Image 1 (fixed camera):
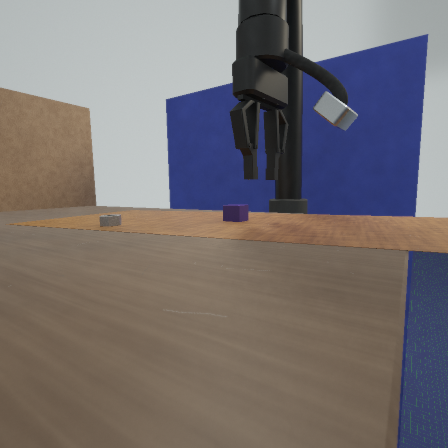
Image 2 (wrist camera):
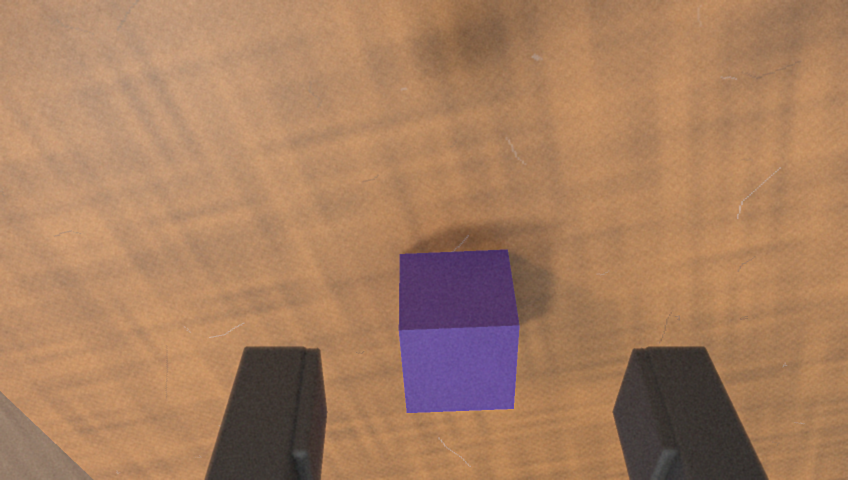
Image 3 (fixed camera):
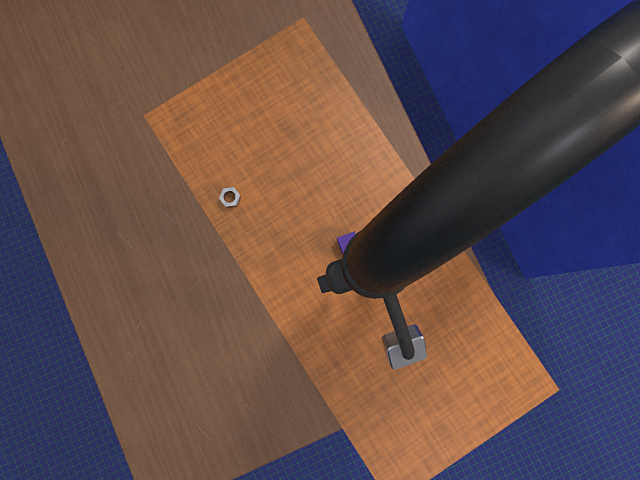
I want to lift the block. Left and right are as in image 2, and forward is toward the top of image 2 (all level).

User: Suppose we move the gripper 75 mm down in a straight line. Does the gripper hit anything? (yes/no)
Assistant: yes
